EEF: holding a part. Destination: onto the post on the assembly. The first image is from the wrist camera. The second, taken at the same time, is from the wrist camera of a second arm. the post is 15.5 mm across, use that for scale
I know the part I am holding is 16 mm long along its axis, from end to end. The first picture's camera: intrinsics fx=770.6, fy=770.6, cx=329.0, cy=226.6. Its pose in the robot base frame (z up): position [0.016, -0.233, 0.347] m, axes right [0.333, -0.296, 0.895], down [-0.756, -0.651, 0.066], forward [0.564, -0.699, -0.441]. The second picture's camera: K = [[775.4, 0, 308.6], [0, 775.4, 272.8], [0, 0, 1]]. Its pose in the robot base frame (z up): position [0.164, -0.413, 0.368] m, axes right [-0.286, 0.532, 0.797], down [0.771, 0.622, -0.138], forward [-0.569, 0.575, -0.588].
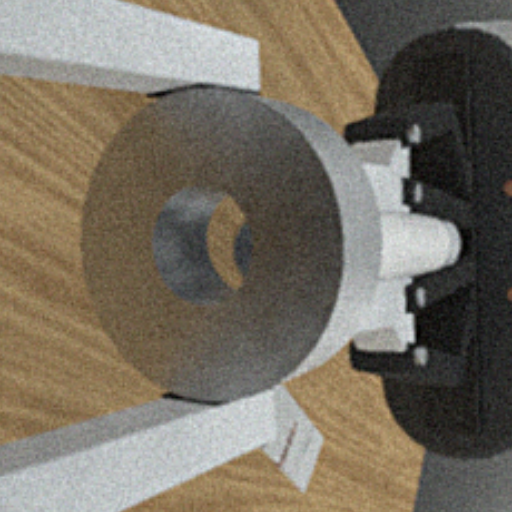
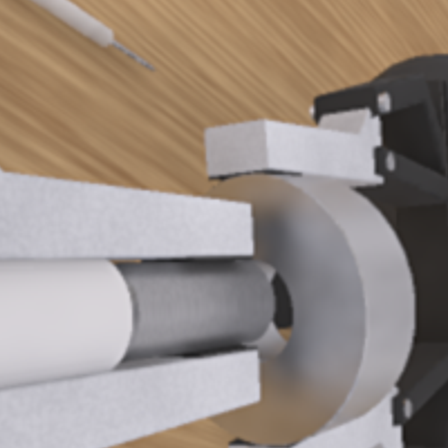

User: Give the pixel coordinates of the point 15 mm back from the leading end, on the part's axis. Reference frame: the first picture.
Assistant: [205, 245]
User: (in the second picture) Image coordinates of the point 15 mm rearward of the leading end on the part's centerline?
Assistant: [300, 303]
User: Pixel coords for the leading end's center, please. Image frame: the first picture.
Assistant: [251, 240]
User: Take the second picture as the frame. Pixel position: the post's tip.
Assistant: [248, 301]
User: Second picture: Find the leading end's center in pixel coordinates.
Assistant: [252, 311]
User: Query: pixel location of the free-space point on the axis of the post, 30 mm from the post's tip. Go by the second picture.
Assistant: [340, 293]
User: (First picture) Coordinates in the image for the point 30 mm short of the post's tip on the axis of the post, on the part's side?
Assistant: [159, 254]
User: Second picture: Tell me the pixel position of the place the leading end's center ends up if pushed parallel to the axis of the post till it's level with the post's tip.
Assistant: [246, 311]
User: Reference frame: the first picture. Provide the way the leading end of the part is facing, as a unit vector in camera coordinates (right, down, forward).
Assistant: [0.43, -0.04, 0.90]
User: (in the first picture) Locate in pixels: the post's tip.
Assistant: [260, 250]
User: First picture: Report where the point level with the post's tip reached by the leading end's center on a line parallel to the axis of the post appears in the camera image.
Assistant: [257, 240]
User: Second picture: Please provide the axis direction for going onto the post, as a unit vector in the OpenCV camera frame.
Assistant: [-0.60, 0.03, -0.80]
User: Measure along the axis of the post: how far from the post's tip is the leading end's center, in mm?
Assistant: 2 mm
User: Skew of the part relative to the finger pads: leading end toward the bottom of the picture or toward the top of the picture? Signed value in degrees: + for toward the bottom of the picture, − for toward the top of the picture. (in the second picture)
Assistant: 0.0
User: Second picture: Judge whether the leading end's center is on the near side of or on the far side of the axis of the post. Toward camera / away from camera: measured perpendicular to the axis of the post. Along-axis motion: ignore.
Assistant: far side
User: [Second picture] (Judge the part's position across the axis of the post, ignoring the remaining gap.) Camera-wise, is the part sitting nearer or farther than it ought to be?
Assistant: farther
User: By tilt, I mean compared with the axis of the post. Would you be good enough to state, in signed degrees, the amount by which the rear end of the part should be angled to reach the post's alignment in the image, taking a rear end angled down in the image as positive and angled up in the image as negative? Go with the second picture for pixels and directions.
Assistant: +2.4°
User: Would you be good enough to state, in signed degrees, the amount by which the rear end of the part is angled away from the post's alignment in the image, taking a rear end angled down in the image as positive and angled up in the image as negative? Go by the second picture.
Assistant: -2.4°
